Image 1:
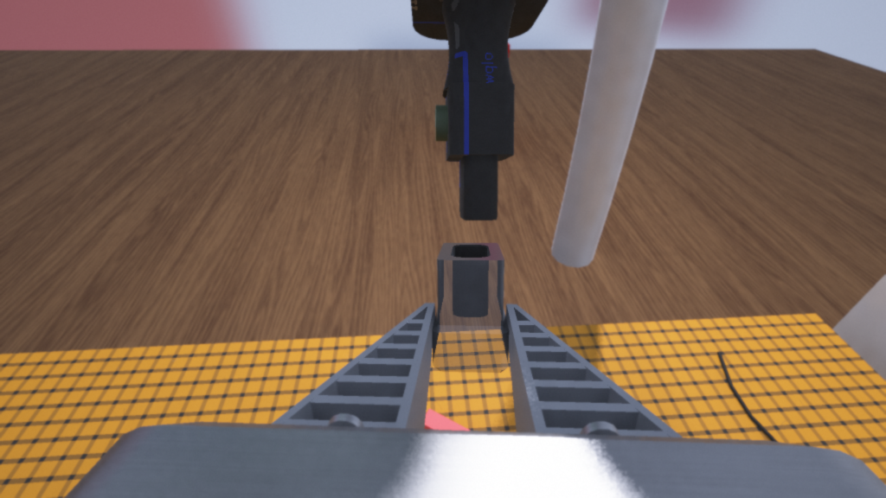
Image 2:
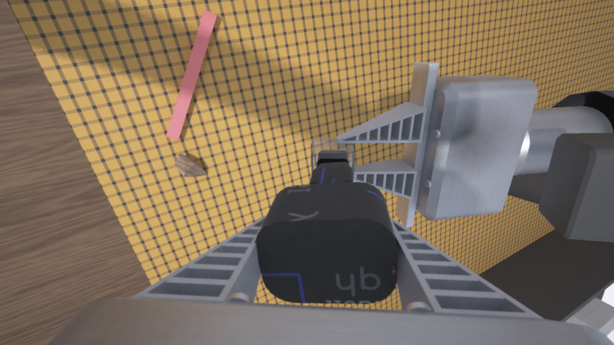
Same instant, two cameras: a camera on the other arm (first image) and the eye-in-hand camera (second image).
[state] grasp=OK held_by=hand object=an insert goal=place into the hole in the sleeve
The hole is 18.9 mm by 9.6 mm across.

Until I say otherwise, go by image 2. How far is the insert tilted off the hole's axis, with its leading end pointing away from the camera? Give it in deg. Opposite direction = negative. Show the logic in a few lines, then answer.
Leading end at (334, 169)
50 mm back along its center line: (329, 215)
If it were straight, that would be at (335, 215)
The difference has a component of 0.2 px farther from the camera
At about 2.05 px/mm, that's 0.2 / 2.05 = 0.1 mm
Its back end leans asin(0.1 / 50) = 0° that way
Answer: 0

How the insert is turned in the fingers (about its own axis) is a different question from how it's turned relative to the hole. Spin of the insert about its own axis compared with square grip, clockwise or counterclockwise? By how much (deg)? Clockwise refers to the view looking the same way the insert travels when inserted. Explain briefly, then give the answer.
Across its leading end, its midline runs from (319, 170) to (349, 168)
Square in the fingers, that would run from (319, 168) to (349, 169)
So it's rolled about 6° counterclockwise
Answer: Counterclockwise, 6 degrees

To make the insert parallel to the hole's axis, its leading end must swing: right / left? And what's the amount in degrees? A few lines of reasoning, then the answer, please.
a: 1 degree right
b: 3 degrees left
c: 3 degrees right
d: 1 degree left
Leading end at (334, 169)
50 mm back along its center line: (329, 215)
If it were straight, that would be at (335, 215)
The difference has a component of 5.8 px left
At about 2.41 px/mm, that's 5.8 / 2.41 = 2.4 mm
Its back end leans asin(2.4 / 50) = 3° that way, so its leading end points right
Answer: b

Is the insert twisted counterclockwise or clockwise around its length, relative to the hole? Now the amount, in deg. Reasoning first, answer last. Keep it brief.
Across its leading end, its midline runs from (319, 170) to (349, 168)
Matched to the hole, that would run from (319, 168) to (349, 169)
So it's rolled about 6° counterclockwise
Answer: Counterclockwise, 6 degrees

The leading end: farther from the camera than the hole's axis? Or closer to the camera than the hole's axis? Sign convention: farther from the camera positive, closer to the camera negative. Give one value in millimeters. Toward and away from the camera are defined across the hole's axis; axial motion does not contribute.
-1.9

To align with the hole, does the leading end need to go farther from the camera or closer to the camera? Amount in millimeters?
Farther, 1.9 mm
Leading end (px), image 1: (477, 218)
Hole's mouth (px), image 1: (470, 250)
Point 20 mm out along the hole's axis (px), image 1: (470, 178)
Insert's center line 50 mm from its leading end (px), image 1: (477, 25)
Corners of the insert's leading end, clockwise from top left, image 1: (459, 217), (488, 216), (498, 220), (465, 220)
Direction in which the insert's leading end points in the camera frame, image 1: [0.01, 0.99, 0.13]
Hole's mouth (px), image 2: (332, 166)
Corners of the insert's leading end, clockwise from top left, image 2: (318, 163), (348, 161), (349, 174), (320, 176)
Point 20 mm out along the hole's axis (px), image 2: (333, 180)
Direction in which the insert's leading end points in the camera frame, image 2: [0.12, -0.40, 0.91]
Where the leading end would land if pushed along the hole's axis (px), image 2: (334, 163)
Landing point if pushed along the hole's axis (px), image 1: (477, 251)
